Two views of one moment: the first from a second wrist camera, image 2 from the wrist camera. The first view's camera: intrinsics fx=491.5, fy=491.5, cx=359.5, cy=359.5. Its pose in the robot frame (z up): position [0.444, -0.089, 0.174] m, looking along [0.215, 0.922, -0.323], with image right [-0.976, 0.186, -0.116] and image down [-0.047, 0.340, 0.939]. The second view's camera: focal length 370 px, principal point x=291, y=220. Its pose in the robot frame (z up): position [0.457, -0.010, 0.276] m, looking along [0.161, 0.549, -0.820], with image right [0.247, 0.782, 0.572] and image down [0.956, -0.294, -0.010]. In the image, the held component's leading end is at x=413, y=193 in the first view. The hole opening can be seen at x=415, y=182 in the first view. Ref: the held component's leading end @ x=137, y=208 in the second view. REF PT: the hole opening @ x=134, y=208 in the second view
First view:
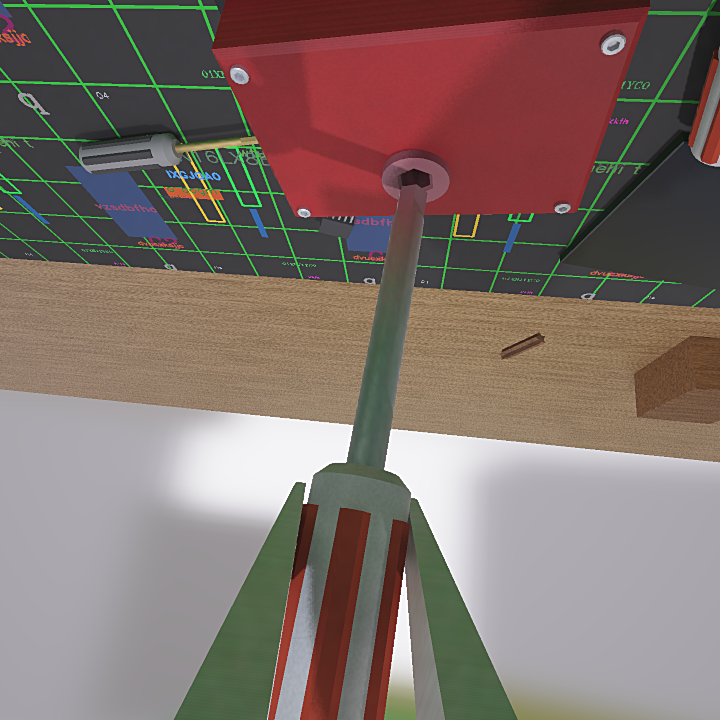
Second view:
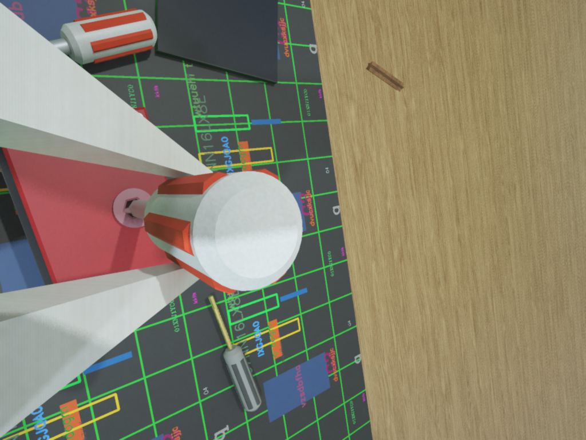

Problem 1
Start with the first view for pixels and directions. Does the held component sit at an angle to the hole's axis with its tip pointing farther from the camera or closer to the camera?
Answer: Farther
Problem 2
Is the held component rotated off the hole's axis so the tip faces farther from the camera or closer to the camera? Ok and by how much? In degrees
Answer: Farther, 4°
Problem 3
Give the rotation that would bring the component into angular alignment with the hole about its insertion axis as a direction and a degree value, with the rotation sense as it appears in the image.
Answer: anticlockwise 17 deg
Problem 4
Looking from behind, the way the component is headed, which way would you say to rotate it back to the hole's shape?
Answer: Counterclockwise.
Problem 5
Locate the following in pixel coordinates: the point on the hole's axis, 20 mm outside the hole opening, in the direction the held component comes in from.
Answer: x=409, y=239
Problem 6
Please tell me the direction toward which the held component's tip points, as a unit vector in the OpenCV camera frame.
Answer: [0.18, -0.90, 0.39]
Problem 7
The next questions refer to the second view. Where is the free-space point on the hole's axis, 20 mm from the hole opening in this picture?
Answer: x=144, y=206
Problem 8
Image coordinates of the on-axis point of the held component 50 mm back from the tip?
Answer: x=158, y=212
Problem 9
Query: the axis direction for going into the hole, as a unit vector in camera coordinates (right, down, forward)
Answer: [-0.57, 0.01, 0.82]
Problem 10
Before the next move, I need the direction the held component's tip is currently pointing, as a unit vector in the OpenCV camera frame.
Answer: [-0.52, -0.06, 0.85]
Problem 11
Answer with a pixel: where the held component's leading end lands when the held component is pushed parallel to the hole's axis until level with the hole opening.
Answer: x=136, y=208
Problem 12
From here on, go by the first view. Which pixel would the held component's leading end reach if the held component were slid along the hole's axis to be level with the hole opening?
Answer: x=414, y=183
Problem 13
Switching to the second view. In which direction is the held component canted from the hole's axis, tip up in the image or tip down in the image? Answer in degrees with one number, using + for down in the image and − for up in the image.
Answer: -4
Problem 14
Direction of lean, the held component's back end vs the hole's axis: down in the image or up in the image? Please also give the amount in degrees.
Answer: Down, 4°
